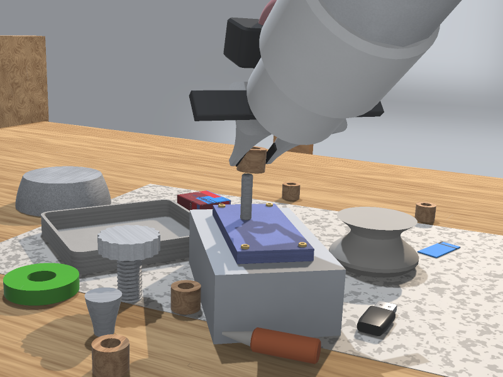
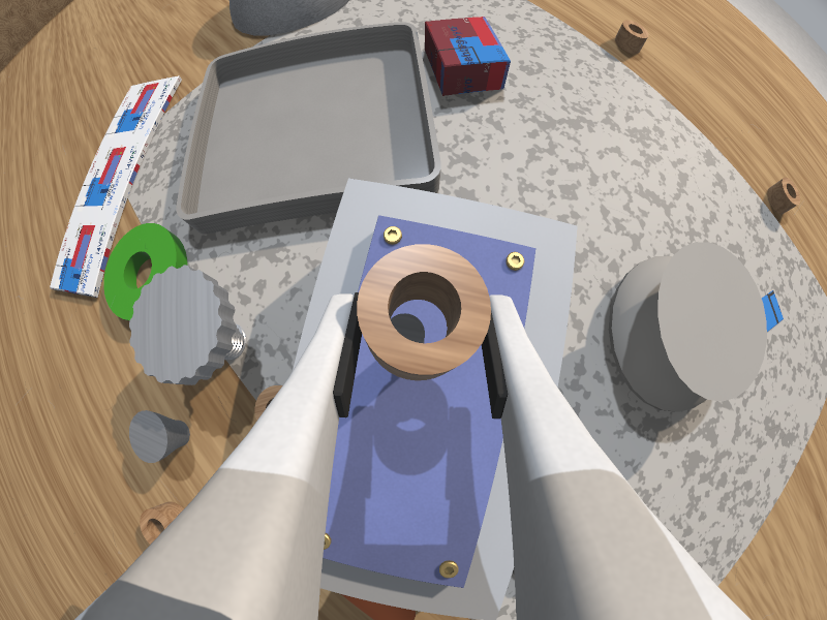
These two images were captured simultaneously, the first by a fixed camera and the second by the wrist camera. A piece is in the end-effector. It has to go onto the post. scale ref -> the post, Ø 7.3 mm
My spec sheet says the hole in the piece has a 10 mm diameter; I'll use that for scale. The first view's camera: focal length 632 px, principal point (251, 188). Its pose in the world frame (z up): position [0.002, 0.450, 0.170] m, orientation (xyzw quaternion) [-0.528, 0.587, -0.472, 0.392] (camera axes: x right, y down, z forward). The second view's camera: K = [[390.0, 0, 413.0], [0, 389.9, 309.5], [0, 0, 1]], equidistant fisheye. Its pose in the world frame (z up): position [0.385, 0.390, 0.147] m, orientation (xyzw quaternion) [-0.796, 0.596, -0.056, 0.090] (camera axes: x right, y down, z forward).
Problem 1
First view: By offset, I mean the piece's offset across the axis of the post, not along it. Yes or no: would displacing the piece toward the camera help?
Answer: Yes
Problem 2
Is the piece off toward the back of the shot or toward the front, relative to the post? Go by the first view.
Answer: Toward the back
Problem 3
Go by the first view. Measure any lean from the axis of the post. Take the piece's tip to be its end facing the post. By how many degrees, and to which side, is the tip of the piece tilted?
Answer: 3° to the left
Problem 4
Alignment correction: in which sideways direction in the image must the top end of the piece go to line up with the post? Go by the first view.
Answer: Left
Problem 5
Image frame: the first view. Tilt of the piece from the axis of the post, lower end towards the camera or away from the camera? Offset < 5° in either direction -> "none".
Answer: none
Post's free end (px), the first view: (247, 174)
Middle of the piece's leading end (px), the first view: (250, 170)
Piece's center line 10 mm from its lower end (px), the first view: (252, 155)
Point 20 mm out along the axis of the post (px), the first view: (248, 143)
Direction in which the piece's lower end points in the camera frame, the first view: [-0.09, 0.98, 0.20]
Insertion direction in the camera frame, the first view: [-0.04, 0.97, 0.25]
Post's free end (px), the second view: (404, 332)
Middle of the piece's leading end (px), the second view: (418, 327)
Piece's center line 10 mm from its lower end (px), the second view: (422, 314)
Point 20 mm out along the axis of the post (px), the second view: (398, 308)
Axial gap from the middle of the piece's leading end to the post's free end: 2.0 mm
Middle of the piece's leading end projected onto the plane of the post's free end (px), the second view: (418, 329)
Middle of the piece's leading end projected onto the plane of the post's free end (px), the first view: (250, 173)
